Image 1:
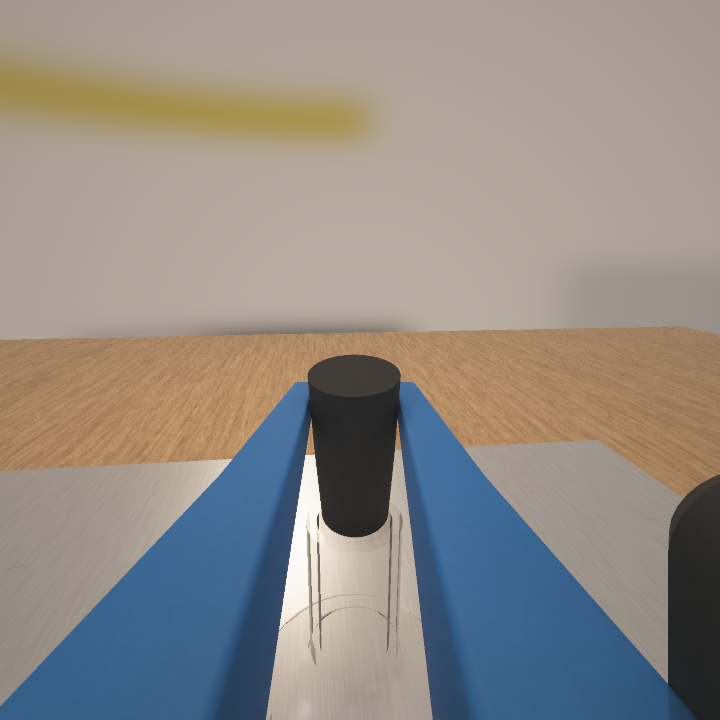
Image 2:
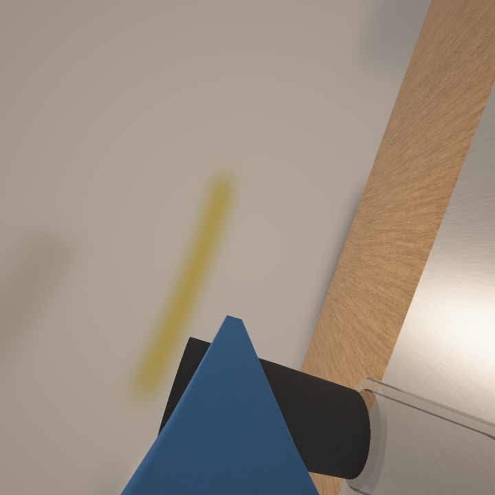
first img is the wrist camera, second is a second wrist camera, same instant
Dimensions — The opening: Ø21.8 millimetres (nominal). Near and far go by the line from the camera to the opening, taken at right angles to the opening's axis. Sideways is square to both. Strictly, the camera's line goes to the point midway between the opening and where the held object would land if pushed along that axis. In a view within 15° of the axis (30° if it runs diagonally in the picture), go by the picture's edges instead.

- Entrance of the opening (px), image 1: (354, 518)
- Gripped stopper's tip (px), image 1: (355, 510)
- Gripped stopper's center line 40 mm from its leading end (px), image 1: (354, 387)
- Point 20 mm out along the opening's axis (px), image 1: (354, 455)
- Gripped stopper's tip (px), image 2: (348, 430)
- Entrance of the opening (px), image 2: (359, 435)
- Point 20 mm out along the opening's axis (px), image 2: (281, 404)
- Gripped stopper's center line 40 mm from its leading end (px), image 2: (190, 388)
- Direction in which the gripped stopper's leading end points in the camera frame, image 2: [0.96, 0.29, 0.06]
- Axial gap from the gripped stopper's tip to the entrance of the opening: 2.7 mm
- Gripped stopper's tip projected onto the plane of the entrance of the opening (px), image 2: (359, 435)
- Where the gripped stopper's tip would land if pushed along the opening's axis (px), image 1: (355, 518)

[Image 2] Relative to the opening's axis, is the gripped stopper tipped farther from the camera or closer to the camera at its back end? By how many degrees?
Closer, 8°

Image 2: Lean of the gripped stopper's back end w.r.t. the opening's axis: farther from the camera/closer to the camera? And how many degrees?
Closer, 8°

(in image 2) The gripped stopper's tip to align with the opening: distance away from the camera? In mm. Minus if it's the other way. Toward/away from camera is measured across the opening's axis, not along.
0.1
